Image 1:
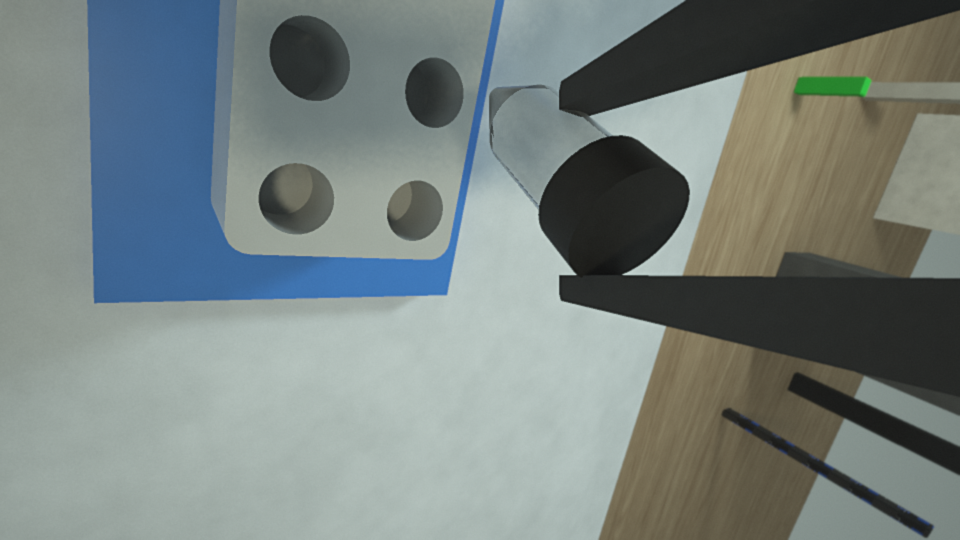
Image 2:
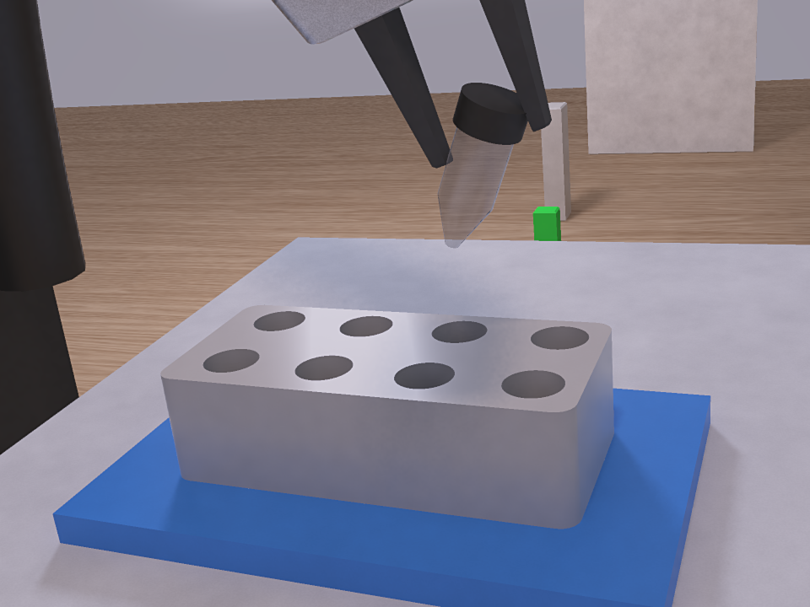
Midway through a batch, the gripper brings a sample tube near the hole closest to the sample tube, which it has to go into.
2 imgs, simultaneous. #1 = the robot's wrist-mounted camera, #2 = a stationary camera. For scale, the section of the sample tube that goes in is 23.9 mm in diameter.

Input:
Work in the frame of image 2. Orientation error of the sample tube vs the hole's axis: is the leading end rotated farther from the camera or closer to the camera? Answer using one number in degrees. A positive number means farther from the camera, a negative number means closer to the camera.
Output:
12
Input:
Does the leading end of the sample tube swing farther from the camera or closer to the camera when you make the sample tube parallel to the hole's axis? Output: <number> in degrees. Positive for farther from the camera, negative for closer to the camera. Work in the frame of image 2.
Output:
-12
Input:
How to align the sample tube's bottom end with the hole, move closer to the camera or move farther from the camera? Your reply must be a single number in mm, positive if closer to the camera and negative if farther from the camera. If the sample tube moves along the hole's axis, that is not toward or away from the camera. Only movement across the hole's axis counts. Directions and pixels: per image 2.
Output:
-0.1
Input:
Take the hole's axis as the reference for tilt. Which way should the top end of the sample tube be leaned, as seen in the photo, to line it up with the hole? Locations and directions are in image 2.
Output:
Left
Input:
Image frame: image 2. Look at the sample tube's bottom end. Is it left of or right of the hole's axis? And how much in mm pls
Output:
left, 0.1 mm
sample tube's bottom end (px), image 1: (497, 96)
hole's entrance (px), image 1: (435, 93)
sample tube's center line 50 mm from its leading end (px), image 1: (585, 184)
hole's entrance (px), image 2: (459, 331)
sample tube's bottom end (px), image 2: (451, 244)
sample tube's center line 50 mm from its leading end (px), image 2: (484, 138)
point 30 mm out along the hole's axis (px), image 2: (453, 267)
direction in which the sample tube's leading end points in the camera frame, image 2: [-0.24, 0.82, 0.52]
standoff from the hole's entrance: 40.4 mm
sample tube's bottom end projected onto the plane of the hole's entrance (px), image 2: (459, 331)
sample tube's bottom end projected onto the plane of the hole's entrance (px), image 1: (435, 93)
